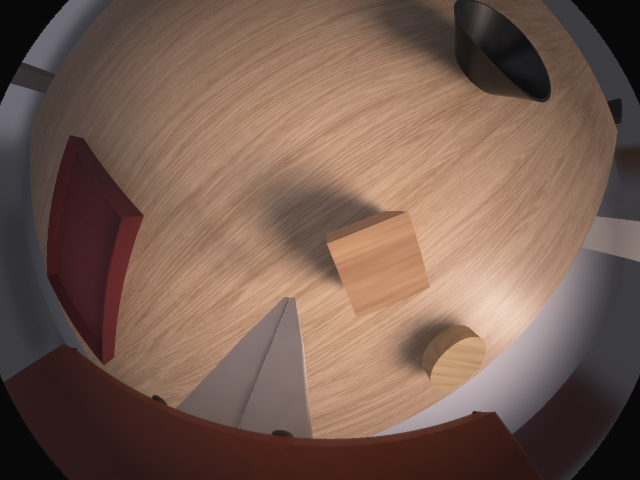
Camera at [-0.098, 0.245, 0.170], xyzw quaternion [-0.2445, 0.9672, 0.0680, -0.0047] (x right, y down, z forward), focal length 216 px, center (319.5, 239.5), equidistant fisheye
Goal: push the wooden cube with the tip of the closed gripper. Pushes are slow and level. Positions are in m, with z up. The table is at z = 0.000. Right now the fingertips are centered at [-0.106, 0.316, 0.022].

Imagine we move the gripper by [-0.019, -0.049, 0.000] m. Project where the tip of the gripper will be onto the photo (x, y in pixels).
[343, 256]

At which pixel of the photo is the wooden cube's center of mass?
[373, 258]

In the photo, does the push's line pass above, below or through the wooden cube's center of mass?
Above it

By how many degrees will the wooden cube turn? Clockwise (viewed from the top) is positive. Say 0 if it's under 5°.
13

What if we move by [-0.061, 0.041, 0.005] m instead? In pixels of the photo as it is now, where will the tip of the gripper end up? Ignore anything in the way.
[333, 370]

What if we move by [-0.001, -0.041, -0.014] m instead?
[317, 250]

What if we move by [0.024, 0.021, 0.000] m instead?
[251, 306]
